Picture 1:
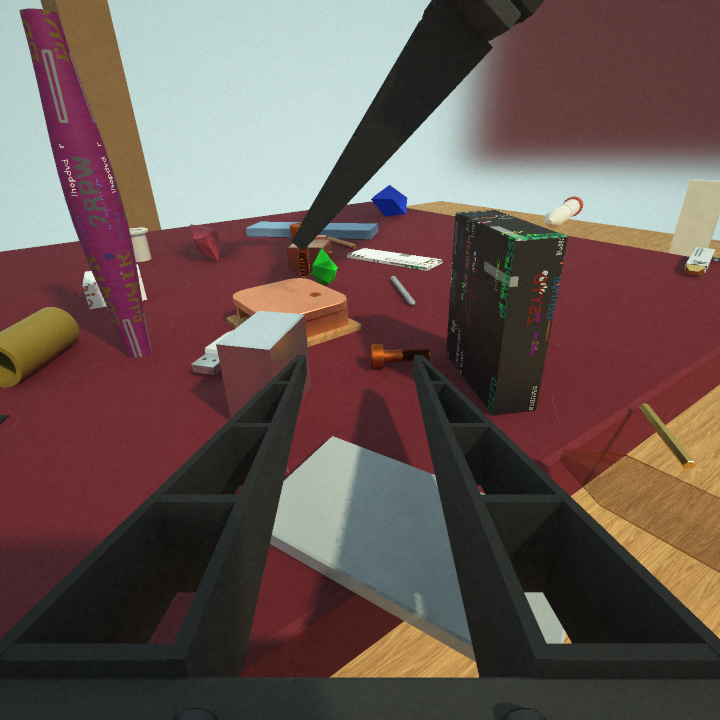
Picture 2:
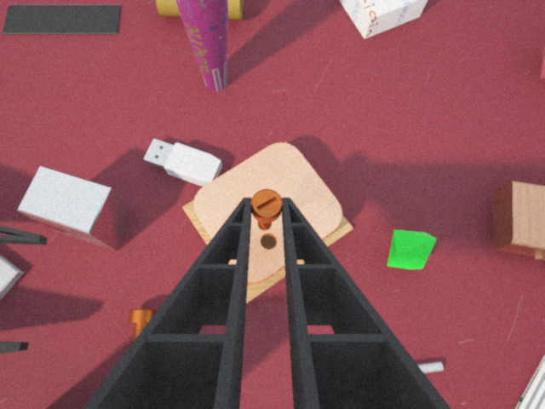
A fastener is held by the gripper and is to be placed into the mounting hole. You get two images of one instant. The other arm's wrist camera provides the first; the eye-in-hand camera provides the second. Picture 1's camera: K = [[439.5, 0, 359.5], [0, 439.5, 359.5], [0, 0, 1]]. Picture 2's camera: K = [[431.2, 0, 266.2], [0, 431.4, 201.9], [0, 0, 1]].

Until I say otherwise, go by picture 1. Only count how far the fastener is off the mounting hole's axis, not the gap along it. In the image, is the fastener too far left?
Yes
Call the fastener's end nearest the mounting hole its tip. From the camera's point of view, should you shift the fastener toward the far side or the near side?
The far side
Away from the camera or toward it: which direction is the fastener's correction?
Away from the camera.
